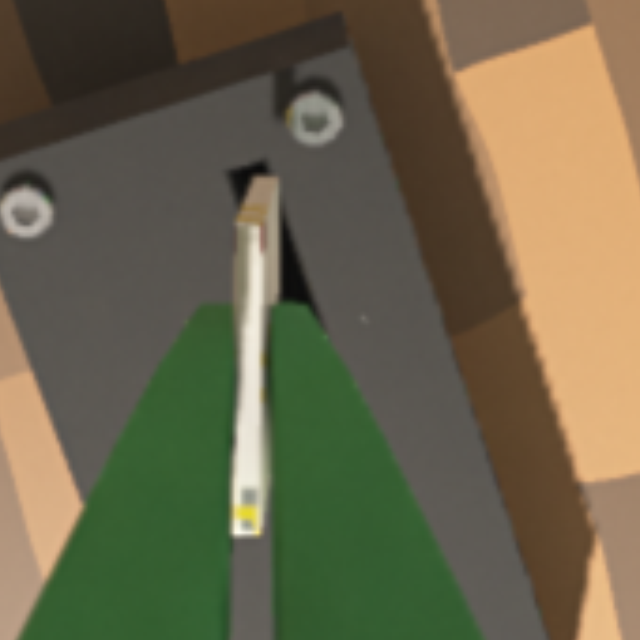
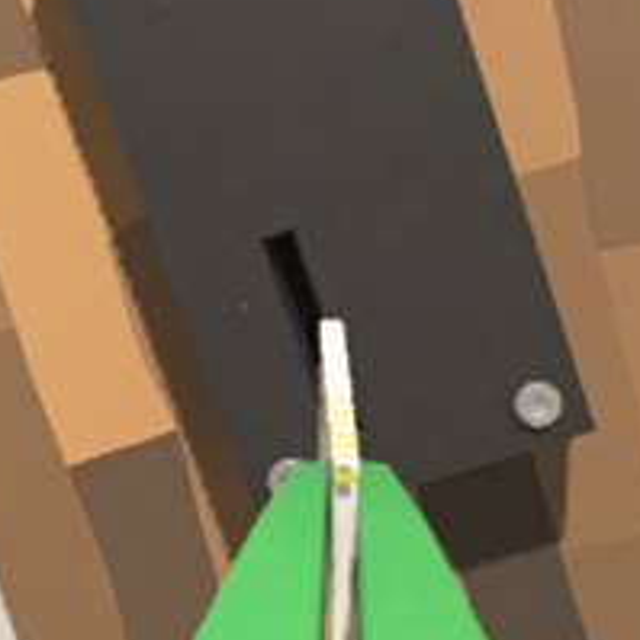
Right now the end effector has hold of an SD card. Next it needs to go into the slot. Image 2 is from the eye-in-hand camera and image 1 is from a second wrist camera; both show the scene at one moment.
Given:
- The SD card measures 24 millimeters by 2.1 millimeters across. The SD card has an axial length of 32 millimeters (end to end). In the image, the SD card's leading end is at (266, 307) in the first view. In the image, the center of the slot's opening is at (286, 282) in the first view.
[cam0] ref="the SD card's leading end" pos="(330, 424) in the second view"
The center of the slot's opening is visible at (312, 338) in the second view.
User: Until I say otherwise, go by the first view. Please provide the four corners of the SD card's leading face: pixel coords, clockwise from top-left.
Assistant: (255, 176), (278, 176), (276, 437), (253, 436)
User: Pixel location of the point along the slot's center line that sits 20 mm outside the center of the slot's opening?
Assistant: (290, 349)
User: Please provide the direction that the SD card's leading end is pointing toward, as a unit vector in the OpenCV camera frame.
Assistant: [0.12, -0.08, 0.99]
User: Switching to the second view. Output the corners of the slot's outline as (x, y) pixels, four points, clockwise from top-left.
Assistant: (261, 242), (292, 232), (362, 432), (332, 442)
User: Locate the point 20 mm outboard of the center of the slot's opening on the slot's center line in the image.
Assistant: (309, 385)
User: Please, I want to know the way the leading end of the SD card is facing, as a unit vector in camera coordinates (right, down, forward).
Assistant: [0.02, -0.37, 0.93]
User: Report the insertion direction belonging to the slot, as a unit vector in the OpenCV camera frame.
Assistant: [0.07, -0.23, 0.97]
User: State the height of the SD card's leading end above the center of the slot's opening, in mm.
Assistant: 20.6 mm
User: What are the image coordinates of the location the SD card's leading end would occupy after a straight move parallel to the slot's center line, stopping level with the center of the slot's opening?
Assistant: (331, 373)
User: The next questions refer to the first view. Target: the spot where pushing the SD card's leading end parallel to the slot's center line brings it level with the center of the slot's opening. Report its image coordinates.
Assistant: (265, 242)
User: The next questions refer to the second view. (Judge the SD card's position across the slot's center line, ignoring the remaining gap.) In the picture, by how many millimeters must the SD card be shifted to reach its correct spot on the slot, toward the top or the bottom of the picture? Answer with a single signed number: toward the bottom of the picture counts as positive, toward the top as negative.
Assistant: -4.2 mm
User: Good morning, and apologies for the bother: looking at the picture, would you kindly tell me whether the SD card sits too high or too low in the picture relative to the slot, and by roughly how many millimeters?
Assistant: Too low, by 4.2 mm
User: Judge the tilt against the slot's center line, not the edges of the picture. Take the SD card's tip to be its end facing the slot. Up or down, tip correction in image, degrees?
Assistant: Down 9°
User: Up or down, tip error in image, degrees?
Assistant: Up 9°
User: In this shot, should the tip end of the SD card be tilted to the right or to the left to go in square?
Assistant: It should be tilted to the right.
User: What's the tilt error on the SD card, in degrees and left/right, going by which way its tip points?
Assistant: 3° left
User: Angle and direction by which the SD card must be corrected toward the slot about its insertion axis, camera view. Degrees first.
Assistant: 19° counterclockwise
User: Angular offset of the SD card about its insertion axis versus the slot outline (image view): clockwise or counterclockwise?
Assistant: clockwise
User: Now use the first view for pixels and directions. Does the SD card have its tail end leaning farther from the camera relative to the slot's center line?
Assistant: No
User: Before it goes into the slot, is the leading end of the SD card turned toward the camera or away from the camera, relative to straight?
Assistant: away
